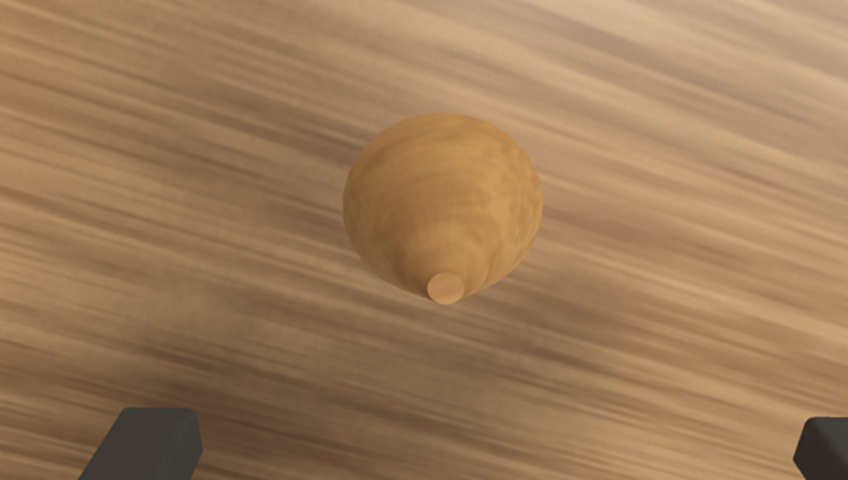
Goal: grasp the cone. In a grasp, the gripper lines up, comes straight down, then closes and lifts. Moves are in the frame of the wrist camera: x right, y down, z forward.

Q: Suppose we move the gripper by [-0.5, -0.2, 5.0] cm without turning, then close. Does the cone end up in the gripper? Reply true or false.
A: false

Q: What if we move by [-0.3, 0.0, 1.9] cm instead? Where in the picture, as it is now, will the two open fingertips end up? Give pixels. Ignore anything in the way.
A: [224, 394] and [713, 401]
